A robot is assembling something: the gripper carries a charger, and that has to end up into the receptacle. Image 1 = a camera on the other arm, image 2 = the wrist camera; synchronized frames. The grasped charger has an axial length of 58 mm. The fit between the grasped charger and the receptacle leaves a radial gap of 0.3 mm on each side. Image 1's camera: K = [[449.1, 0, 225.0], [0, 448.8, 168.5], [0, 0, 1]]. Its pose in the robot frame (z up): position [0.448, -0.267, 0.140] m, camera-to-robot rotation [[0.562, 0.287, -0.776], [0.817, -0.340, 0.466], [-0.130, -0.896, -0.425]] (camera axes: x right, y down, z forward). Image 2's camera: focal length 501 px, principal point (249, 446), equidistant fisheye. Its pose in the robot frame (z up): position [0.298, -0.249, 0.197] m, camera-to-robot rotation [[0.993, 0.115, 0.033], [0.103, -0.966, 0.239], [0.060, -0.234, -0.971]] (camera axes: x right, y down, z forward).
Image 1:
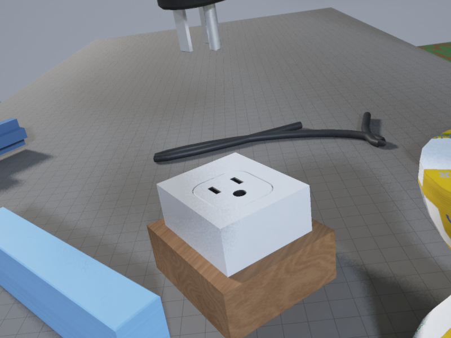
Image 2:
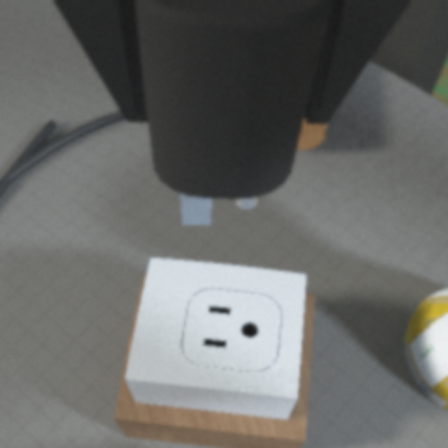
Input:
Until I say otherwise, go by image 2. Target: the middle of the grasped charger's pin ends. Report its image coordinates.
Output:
(220, 201)

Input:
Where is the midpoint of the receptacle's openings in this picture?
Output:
(232, 327)

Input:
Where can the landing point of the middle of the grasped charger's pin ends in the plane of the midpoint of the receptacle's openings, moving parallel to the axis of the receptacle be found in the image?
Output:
(218, 325)

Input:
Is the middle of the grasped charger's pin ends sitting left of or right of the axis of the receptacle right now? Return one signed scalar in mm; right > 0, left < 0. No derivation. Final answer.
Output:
-5

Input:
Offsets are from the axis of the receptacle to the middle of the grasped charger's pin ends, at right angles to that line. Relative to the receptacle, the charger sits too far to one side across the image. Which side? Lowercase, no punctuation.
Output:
left

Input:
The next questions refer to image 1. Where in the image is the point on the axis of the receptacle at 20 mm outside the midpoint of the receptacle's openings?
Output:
(226, 148)

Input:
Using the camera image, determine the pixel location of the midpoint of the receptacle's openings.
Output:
(232, 188)

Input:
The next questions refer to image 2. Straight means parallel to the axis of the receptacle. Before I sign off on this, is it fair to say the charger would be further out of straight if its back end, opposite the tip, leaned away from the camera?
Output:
No

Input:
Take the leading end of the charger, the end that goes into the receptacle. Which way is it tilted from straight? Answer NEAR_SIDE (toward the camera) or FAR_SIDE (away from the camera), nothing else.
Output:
FAR_SIDE

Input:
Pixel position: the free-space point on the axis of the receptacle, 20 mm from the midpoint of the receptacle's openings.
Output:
(234, 298)

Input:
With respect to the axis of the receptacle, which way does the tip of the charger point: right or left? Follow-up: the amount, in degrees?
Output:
left, 1 degree

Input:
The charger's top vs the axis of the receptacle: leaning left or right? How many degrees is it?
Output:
right, 1 degree

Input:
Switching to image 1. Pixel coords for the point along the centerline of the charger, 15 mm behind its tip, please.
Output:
(200, 9)

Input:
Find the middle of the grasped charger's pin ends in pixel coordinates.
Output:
(206, 48)

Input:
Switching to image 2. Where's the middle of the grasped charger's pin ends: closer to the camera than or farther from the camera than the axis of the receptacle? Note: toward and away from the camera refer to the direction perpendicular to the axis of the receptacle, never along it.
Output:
farther

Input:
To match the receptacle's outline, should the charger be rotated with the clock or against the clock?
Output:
with

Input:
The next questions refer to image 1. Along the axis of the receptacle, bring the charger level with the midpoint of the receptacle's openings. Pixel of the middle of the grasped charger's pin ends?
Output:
(226, 185)

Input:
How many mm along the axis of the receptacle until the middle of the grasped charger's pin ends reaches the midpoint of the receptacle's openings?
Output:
63 mm

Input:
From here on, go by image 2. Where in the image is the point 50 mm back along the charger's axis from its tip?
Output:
(231, 14)
